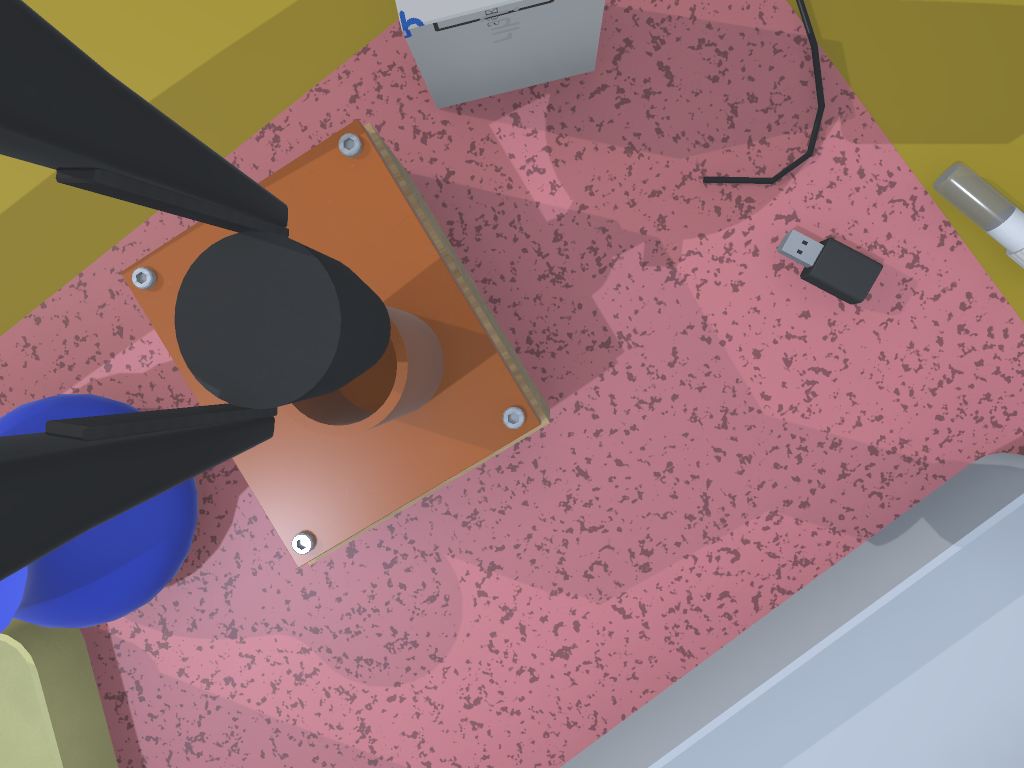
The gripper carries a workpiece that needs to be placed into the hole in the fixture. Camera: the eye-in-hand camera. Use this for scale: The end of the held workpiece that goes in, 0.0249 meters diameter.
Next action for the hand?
Tilt the workpiece's rear end 4° toward the camera, pivoting on its leading end. Move the workpiece 7.6 mm down in the image and 3.3 mm away from the camera. Then guide it straight in.
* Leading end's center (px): (345, 328)
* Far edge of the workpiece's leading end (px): (300, 326)
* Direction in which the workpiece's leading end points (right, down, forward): [0.14, -0.05, 0.99]
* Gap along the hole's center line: 5.7 mm
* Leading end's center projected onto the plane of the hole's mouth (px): (353, 329)
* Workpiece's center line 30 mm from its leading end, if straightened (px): (283, 319)
